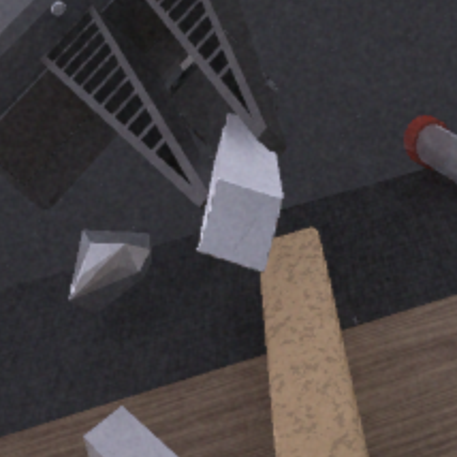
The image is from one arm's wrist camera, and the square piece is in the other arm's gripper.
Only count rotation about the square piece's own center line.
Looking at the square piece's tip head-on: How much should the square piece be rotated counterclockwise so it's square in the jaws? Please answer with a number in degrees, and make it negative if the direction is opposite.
-27
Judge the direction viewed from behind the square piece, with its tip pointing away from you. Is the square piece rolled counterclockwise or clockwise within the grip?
Clockwise
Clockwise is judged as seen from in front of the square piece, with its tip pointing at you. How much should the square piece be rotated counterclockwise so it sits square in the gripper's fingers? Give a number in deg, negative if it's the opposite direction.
-27
